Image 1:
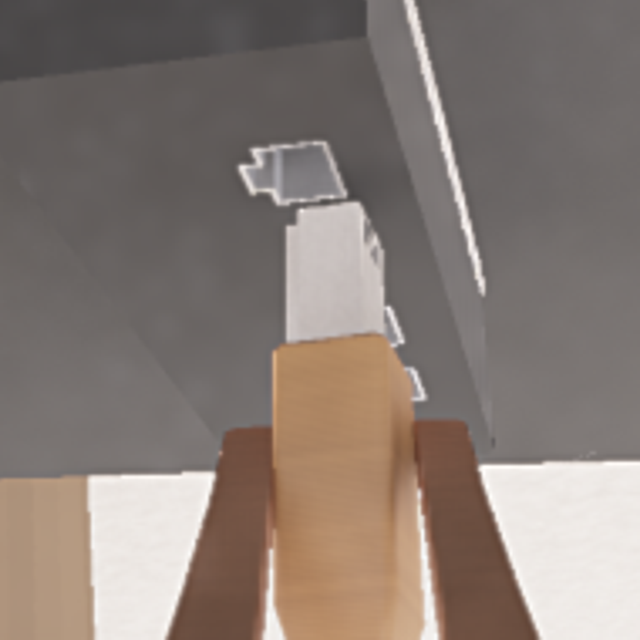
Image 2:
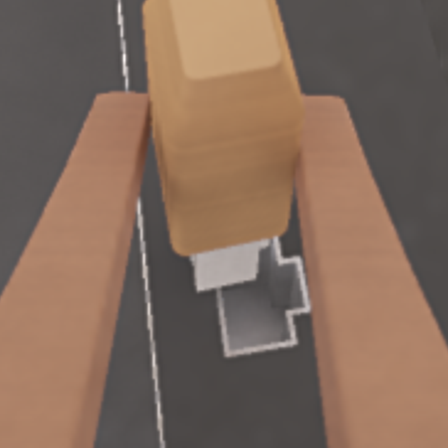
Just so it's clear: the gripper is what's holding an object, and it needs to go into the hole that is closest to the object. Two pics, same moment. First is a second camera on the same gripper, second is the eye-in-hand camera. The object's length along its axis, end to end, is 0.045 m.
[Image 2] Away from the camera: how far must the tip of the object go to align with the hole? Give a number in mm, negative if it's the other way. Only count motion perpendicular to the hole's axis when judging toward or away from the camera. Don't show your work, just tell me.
-5
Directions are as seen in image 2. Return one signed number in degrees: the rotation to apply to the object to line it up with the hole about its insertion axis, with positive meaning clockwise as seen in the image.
3
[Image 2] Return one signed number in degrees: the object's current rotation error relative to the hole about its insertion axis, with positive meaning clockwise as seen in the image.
-3
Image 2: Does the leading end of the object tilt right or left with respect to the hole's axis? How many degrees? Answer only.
0°
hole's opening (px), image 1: (300,173)
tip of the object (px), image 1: (340,227)
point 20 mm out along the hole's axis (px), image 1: (302,354)
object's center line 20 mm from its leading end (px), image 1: (345,411)
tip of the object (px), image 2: (216,236)
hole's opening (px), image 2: (252,292)
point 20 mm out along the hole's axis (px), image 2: (259,221)
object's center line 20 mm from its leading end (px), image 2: (219,156)
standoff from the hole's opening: 4 mm
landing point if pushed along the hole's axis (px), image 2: (216,250)
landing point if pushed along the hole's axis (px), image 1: (339,192)
